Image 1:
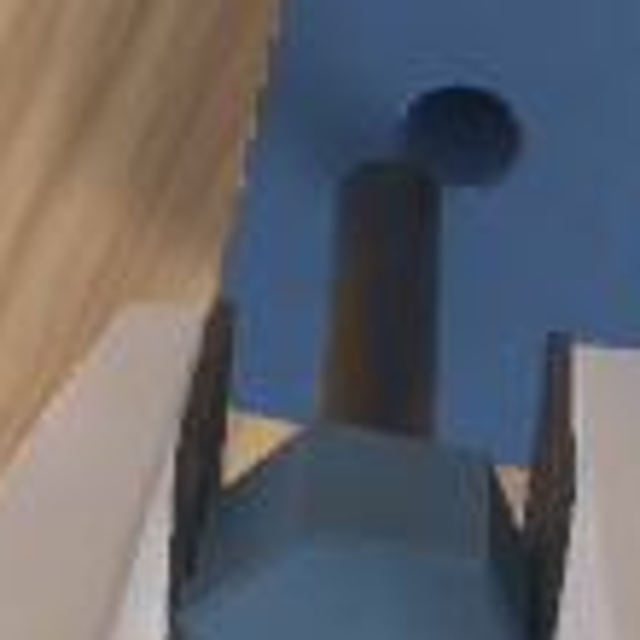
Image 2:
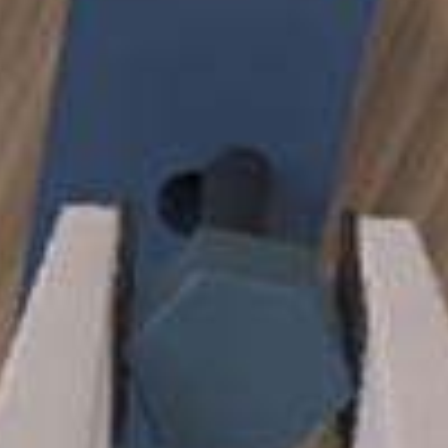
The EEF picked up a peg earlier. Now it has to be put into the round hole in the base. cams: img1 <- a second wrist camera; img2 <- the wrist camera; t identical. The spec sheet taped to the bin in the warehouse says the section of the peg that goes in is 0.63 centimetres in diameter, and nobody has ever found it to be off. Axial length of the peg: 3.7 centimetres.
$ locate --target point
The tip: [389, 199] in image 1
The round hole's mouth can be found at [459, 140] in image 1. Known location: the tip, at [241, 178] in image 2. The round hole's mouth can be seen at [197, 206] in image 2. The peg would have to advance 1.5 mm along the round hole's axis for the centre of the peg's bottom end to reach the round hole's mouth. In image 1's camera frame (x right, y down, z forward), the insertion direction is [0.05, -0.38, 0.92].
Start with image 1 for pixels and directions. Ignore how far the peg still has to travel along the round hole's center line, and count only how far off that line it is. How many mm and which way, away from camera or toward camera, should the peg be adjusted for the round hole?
3.5 mm toward the camera.
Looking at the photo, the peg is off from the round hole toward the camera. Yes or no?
No
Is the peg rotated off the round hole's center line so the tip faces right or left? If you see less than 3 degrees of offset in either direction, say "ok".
ok
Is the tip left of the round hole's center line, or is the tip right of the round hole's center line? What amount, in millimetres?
left, 3.7 mm
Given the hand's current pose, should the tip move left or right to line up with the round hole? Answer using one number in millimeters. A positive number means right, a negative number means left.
3.7
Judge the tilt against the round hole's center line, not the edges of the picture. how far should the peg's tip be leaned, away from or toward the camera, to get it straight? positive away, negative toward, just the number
+1.6°
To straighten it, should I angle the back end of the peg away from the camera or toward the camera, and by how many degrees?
Toward the camera, 1.6 degrees
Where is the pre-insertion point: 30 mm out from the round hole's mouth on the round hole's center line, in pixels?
[437, 478]
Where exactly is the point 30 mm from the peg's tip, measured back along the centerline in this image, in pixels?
[365, 561]
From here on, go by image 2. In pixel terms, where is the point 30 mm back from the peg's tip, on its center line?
[238, 333]
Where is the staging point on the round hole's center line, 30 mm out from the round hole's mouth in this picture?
[194, 374]
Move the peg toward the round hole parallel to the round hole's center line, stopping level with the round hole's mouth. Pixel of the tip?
[240, 171]
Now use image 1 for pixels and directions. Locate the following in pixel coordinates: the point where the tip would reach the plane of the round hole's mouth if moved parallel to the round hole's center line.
[390, 185]
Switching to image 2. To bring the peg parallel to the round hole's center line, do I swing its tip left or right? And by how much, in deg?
left, 1.3 degrees
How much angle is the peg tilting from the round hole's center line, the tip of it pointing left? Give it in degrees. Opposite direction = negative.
-1.3
